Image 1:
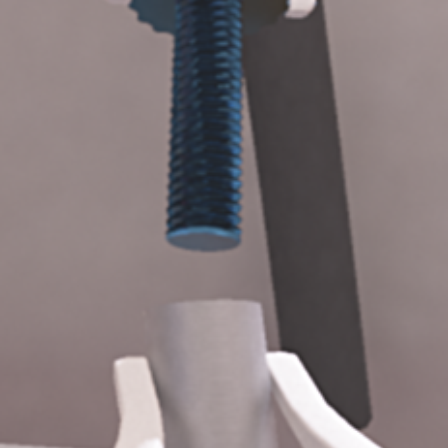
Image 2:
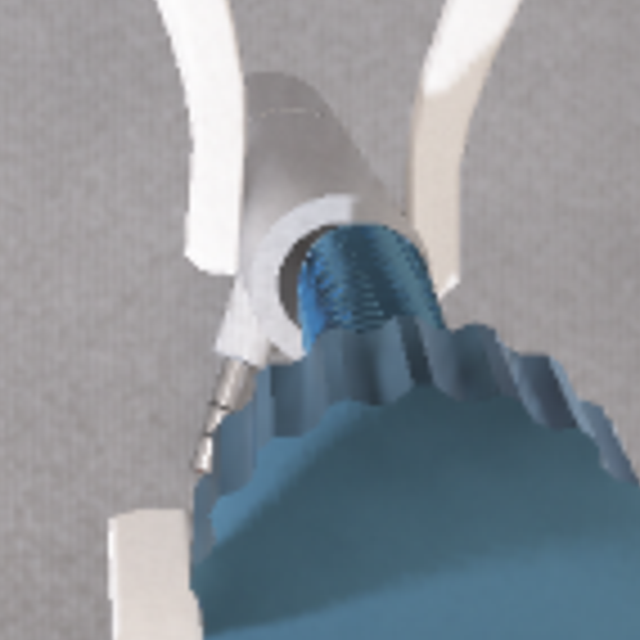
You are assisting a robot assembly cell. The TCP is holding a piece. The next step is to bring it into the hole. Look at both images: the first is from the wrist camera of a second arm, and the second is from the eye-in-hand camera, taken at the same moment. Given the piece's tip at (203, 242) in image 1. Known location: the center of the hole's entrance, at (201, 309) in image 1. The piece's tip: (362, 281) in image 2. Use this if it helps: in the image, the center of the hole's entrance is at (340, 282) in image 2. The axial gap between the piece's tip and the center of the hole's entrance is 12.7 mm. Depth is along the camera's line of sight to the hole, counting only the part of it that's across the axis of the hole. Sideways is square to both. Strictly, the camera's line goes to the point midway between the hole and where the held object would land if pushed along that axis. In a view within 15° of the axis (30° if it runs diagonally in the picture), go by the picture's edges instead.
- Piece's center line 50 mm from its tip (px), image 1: (207, 30)
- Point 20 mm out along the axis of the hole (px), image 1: (192, 214)
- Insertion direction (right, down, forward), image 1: [0.03, 0.94, -0.35]
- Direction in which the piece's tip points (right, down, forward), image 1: [-0.09, 0.93, -0.37]
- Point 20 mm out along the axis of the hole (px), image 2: (372, 343)
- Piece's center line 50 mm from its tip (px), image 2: (403, 476)
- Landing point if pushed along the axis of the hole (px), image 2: (343, 246)
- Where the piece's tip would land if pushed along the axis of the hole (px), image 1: (209, 305)
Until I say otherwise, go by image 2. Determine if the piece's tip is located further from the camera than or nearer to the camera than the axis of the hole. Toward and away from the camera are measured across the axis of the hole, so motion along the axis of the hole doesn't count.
Nearer
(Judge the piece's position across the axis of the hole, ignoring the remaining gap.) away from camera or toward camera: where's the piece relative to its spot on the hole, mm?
toward camera, 4.3 mm
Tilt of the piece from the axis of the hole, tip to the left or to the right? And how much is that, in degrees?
Right, 6°
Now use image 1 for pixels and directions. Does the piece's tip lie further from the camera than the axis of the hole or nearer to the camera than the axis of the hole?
Nearer
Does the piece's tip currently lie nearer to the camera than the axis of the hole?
Yes
